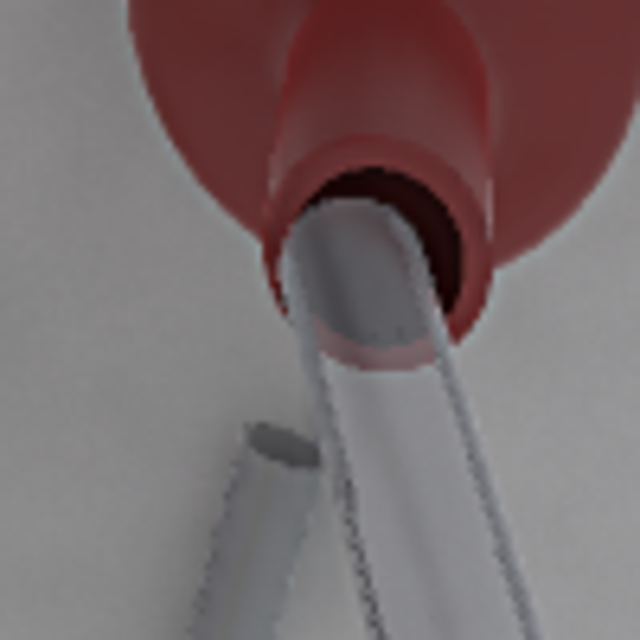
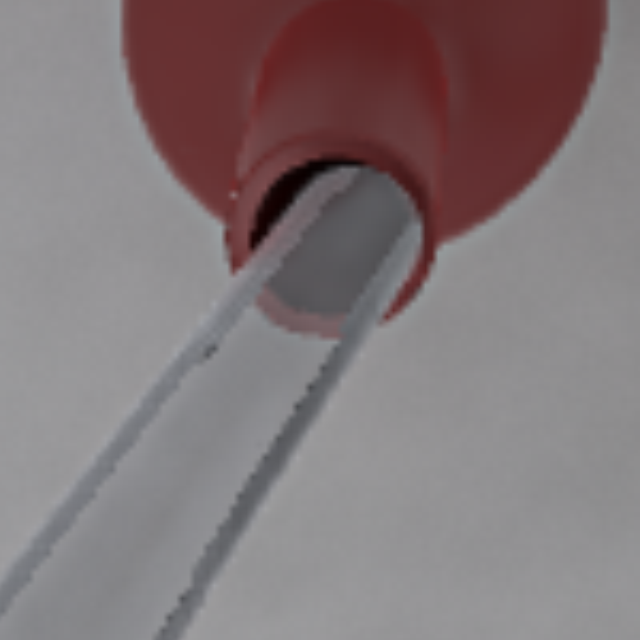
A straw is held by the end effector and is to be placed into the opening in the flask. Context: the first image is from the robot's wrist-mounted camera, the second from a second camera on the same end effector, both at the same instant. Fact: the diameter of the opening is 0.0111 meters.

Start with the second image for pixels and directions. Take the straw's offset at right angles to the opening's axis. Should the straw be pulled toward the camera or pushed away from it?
pushed
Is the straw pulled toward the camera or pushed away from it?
pulled
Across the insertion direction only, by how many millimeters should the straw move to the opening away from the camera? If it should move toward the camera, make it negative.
+0.7 mm
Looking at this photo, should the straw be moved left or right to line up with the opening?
It should be moved left.
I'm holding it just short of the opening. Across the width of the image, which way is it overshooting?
To the right.
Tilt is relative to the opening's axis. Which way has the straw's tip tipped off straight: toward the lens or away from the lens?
Away from the lens, by 3°.
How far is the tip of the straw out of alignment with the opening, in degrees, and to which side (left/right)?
10 degrees, right
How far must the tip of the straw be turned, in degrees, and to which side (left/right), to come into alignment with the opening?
10 degrees, left
